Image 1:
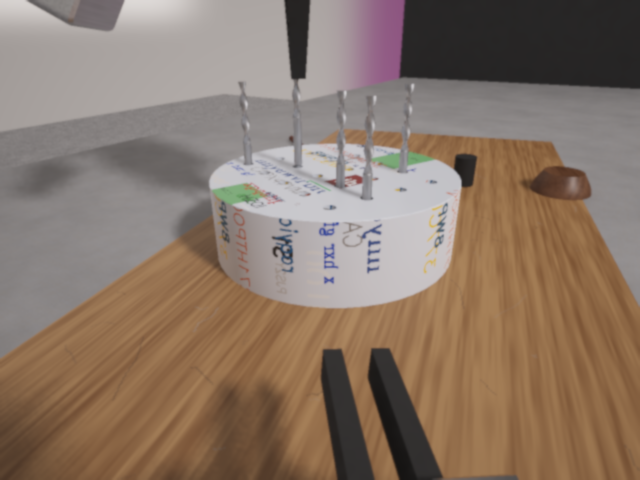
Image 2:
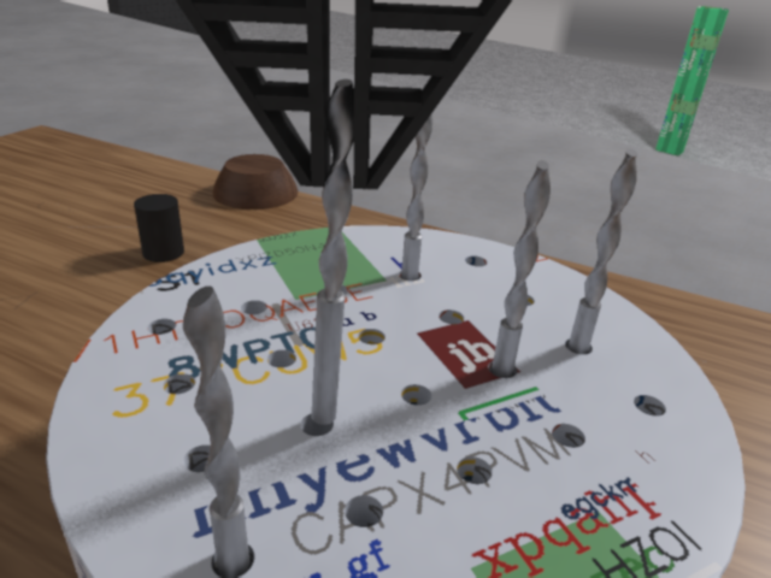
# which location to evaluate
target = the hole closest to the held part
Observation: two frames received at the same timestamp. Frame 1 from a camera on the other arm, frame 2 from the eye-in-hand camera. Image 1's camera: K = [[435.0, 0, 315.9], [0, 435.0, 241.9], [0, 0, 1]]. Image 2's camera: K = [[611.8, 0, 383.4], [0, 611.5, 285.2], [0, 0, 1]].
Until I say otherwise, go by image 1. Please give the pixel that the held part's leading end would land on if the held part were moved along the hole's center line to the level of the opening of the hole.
(298, 167)
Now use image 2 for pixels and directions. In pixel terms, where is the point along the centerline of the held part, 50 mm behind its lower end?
(338, 172)
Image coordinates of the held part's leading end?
(323, 417)
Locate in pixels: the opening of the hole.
(317, 424)
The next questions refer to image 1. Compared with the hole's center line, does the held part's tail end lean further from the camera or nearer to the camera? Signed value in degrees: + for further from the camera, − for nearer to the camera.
-3
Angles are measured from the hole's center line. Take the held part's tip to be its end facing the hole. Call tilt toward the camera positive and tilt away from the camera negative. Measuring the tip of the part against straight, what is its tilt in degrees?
-3°
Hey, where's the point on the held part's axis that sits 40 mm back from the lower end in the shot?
(296, 94)
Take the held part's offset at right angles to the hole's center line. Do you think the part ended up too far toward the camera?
Yes
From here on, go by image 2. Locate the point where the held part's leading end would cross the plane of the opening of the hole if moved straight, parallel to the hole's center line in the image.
(323, 423)
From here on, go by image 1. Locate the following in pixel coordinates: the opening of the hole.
(297, 166)
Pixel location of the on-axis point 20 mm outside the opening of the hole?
(296, 132)
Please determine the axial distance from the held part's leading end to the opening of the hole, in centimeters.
0.14 cm
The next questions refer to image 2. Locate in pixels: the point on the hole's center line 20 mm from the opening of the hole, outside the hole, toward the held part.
(316, 340)
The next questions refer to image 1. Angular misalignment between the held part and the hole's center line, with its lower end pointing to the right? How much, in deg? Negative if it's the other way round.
0
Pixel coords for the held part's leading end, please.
(298, 164)
